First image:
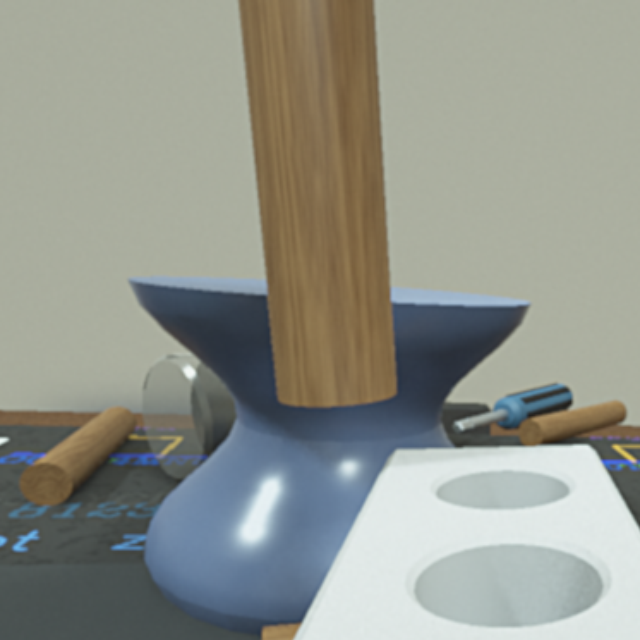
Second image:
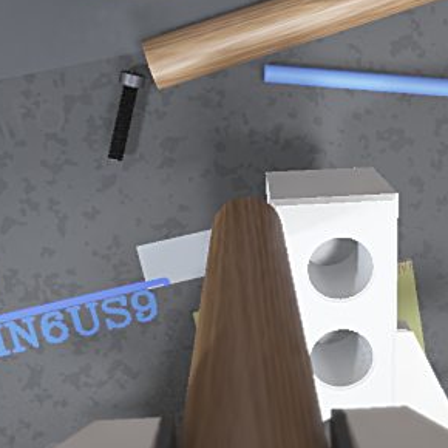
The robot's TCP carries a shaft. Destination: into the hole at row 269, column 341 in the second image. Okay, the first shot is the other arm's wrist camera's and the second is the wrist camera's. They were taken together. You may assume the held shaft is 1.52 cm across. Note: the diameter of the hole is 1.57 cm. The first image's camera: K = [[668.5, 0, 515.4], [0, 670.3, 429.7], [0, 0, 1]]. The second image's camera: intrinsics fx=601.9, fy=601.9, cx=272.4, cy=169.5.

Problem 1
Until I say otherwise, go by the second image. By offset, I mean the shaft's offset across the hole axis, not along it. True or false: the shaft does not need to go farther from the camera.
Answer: False

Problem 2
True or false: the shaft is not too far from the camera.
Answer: True

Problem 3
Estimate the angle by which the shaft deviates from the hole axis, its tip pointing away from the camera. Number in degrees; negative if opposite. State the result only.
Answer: 0
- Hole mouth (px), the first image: (503, 484)
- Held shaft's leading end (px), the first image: (338, 394)
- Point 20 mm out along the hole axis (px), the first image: (499, 310)
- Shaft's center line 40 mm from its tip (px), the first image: (312, 60)
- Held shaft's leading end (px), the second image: (247, 231)
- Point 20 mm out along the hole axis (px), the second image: (357, 308)
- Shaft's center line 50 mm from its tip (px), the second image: (251, 354)
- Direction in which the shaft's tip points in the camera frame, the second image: [-0.05, -0.23, 0.97]
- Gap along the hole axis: 0.008 m
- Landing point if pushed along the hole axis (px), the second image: (247, 218)
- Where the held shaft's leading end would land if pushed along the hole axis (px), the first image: (343, 456)
